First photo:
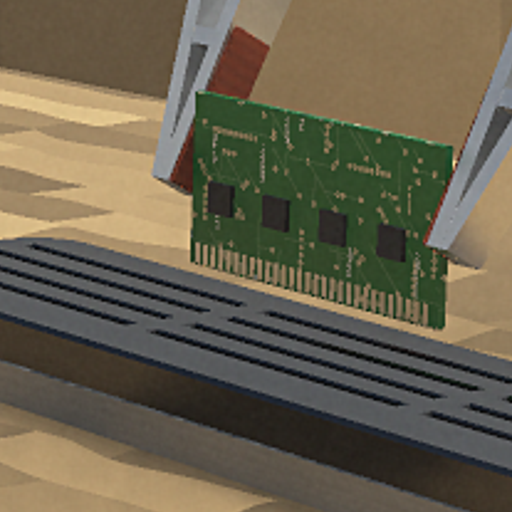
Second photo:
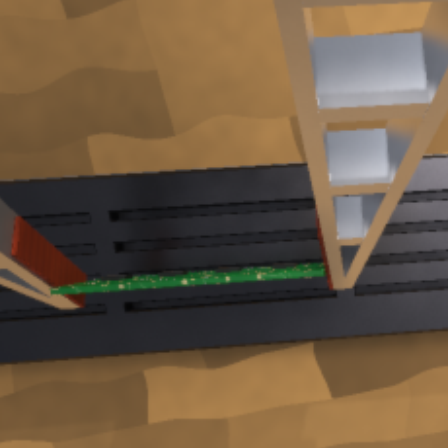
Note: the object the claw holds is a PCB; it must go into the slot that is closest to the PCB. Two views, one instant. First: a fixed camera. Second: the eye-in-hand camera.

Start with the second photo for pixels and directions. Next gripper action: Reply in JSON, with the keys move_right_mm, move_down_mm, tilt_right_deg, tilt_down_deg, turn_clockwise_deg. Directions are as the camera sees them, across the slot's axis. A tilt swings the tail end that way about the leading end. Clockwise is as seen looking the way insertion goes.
{"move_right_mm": 0.0, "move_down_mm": 0.0, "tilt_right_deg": 0, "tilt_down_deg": 0, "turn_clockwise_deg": 0}
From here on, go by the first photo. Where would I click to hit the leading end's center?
(312, 295)
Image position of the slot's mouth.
(310, 359)
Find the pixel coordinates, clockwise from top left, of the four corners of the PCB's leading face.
(193, 264), (200, 262), (440, 328), (433, 329)
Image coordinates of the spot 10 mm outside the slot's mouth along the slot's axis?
(312, 301)
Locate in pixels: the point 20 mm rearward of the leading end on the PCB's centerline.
(317, 178)
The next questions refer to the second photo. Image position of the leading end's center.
(219, 272)
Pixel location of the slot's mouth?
(227, 270)
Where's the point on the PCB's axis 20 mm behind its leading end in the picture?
(200, 278)
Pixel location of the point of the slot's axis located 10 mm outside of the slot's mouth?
(220, 272)
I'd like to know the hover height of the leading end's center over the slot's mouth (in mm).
11.1
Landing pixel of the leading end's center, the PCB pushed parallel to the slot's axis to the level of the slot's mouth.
(227, 270)
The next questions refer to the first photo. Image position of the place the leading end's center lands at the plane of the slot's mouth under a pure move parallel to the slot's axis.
(310, 359)
